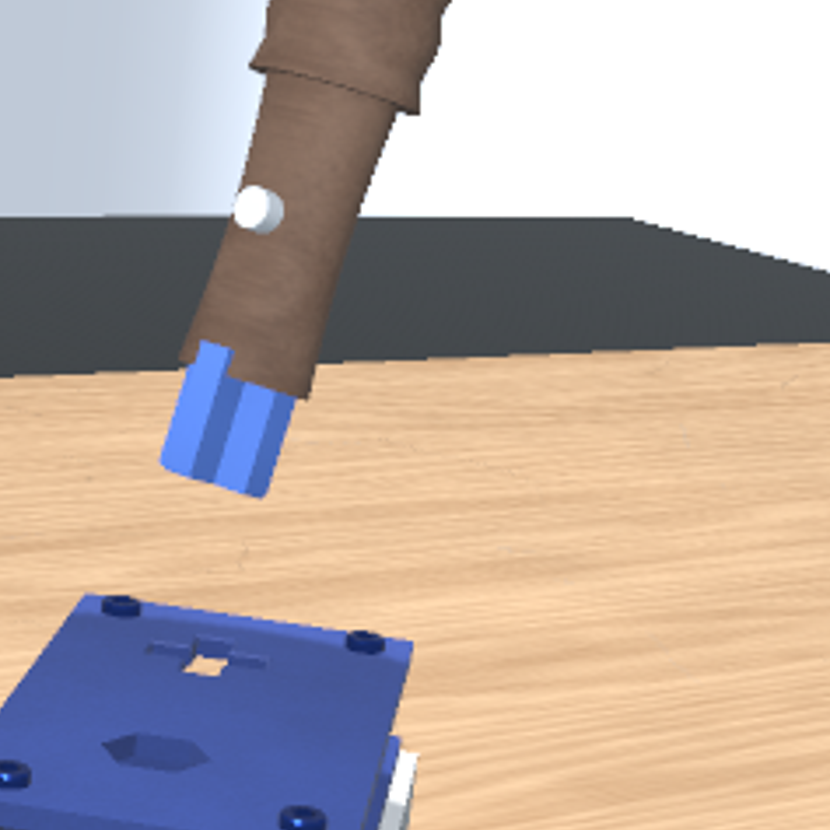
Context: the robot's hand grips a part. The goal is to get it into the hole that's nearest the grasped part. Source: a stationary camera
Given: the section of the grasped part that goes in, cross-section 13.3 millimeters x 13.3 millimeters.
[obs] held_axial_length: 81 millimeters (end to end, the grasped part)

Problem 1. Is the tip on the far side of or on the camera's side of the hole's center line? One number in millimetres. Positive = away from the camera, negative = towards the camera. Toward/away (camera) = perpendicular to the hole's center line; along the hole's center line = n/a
4.5
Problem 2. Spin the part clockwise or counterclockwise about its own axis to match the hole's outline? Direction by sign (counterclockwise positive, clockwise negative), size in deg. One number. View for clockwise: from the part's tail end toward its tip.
33
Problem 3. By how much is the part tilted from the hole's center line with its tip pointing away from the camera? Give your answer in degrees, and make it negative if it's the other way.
-11
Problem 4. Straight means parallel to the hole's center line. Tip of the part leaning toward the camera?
Yes
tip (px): [210, 482]
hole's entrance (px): [207, 654]
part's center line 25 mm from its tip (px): [275, 274]
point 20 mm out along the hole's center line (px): [226, 488]
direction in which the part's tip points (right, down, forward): [-0.30, 0.95, 0.06]
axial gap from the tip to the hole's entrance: 19.3 mm
